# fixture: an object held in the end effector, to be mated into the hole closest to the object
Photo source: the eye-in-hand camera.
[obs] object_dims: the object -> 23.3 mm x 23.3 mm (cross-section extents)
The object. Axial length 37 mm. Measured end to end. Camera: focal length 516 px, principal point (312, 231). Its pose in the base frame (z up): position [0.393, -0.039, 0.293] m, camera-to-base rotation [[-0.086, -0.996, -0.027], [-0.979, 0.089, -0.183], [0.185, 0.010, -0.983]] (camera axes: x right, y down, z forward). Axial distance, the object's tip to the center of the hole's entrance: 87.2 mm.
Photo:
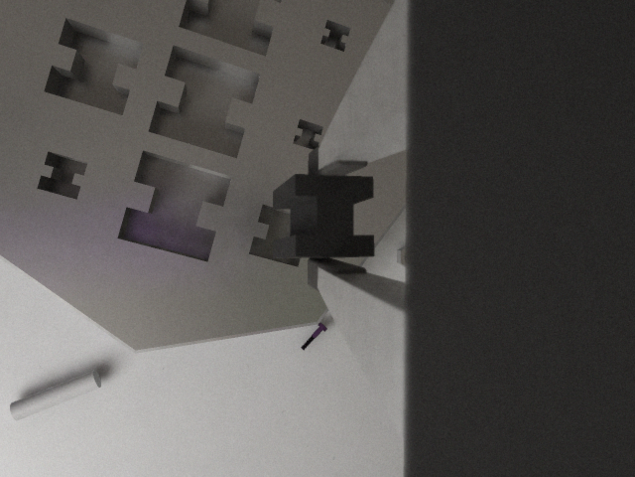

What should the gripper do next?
Swing the object's rear end 4° left and 4° down in the image, pivoting on its leading end. Twist it 15° clockwise, as seen from its rear end. Move the object 1.9 mm right and 5.6 mm down in the image. Then slide it straight in.
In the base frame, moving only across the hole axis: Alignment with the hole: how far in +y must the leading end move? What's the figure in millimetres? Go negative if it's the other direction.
-1.4
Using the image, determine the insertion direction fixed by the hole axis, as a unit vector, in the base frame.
[0.00, 0.00, -1.00]
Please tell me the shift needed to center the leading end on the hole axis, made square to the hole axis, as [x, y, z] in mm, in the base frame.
[-5.7, -1.4, 0.0]
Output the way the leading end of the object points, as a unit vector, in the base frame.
[-0.06, 0.07, -1.00]
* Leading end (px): (305, 225)
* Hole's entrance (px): (280, 235)
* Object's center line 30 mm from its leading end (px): (328, 217)
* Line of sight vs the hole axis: 7°
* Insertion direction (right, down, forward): [-0.18, -0.01, 0.98]
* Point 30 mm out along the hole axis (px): (288, 237)
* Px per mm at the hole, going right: 1.9
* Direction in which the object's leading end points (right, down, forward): [-0.25, 0.06, 0.97]
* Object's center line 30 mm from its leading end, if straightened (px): (322, 224)
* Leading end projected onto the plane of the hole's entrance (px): (276, 225)
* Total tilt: 5°
